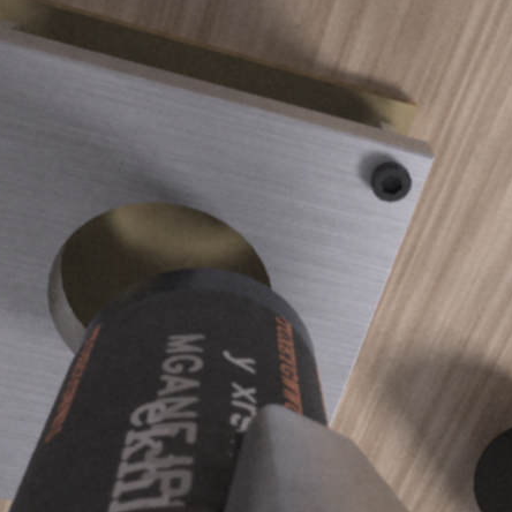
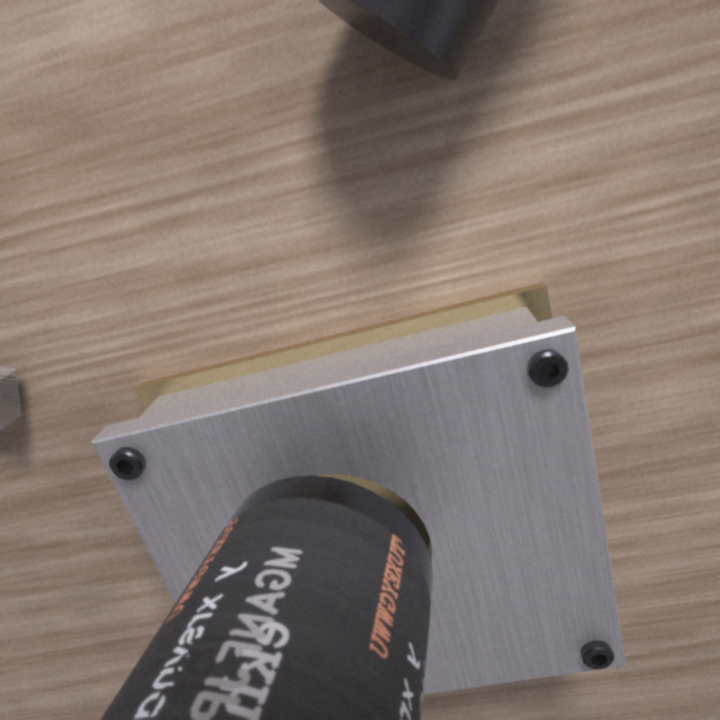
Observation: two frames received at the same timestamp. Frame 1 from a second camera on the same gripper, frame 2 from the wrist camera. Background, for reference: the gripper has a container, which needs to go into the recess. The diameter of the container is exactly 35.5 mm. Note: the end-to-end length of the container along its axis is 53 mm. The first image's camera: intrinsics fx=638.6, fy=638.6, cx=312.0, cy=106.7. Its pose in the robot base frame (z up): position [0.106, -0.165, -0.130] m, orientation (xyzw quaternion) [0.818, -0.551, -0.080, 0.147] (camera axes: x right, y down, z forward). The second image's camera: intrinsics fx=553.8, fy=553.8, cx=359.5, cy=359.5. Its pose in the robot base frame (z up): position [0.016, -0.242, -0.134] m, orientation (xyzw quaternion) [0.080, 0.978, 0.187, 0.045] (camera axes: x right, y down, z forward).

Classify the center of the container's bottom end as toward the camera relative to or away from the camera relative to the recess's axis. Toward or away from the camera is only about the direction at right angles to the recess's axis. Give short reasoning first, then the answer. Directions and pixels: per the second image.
The second image: leading end at (328, 558), recess at (336, 554)
The first image: leading end at (198, 369), recess at (161, 302)
Let g be the gap along the axis, d the offset away from the second image's camera, and s the offset to the right in the second image
s ≈ -1.3 mm
In the second image it looks 0.8 mm out along the axis: 0.66 g + 0.75 d + 0.01 s = 0.8
In the first image it looks 7.9 mm out along the axis: 0.61 g - 0.29 d + 0.74 s = 7.9
Solving: g = 10.6 mm, d = -8.2 mm
Answer: toward

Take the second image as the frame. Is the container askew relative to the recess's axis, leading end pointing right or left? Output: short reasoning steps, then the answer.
Leading end at (328, 558)
20 mm back along its center line: (294, 659)
If it were straight, that would be at (312, 662)
The difference has a component of 19.1 px left
At about 7.33 px/mm, that's 19.1 / 7.33 = 2.6 mm
Its tail end leans asin(2.6 / 20) = 7° that way, so its leading end points right
Answer: right
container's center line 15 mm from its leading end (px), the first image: (190, 442)
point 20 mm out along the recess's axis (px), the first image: (132, 393)
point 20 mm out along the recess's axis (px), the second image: (324, 642)
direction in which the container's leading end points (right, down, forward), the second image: [0.19, -0.36, 0.91]
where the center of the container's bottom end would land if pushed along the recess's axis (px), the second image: (335, 518)
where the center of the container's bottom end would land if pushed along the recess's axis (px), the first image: (207, 323)

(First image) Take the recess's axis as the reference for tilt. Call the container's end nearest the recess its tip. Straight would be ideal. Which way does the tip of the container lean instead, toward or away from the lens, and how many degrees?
Away from the lens, 7°

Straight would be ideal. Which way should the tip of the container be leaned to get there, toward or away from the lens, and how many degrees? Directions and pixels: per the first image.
Toward the lens, 7°

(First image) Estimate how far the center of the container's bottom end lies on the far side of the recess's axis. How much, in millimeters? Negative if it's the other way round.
2.3
